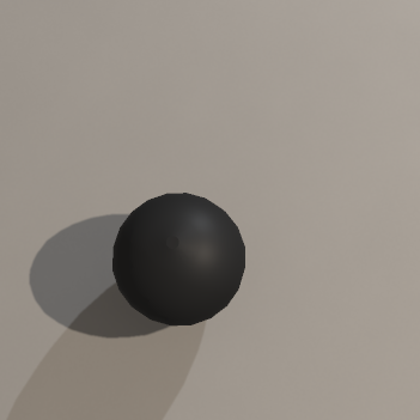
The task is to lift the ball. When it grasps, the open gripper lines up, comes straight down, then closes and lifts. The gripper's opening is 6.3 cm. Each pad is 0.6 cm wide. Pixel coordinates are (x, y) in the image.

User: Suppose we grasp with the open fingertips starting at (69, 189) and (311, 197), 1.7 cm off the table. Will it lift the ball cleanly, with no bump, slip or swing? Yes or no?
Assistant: No
